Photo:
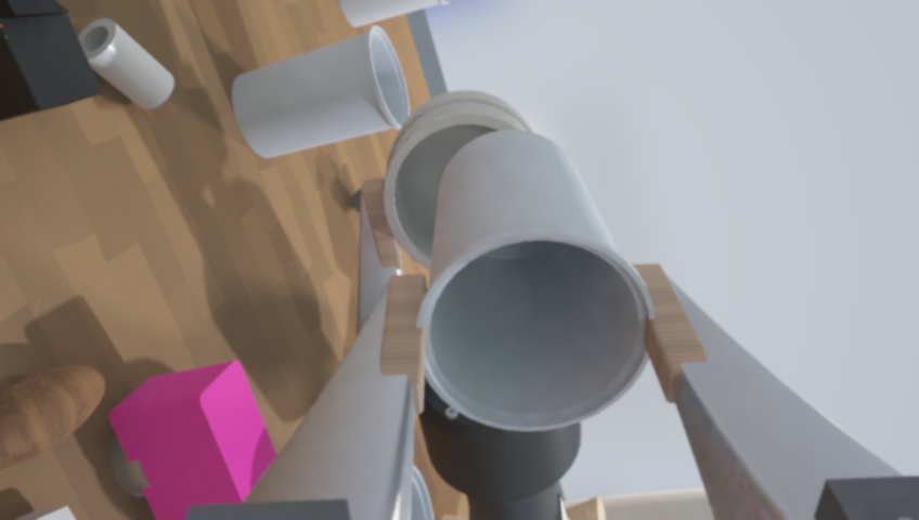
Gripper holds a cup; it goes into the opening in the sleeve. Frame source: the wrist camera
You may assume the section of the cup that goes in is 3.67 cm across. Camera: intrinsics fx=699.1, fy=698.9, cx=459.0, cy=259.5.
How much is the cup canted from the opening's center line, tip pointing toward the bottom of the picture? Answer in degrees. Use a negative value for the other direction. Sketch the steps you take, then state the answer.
Tip at (509, 198)
50 mm back along its center line: (528, 301)
If it were straight, that would be at (529, 265)
The difference has a component of 37.5 px toward the bottom of the picture
At about 4.86 px/mm, that's 37.5 / 4.86 = 7.7 mm
Its rear end leans asin(7.7 / 50) = 9° that way, so its tip points toward the top of the picture
=> -9
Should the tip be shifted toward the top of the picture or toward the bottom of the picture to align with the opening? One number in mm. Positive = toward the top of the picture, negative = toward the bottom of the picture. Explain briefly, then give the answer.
Tip at (509, 198), opening at (468, 199)
Gap along the axis ≈ 30.6 mm
Pushed straight in, it lands at (501, 172)
Its miss has a component of 26.8 px toward the top of the picture
Scale that way ≈ 3.26 px/mm
Offset = 26.8 / 3.26 = 8.2 mm
=> -8.2
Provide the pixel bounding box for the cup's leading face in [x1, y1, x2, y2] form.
[438, 129, 580, 261]
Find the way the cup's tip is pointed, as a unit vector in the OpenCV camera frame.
[-0.01, -0.48, 0.88]
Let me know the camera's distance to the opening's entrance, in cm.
21.2 cm
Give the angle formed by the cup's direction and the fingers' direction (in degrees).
2°
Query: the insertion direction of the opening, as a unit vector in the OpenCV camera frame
[-0.01, -0.34, 0.94]
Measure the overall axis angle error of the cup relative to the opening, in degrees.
9°
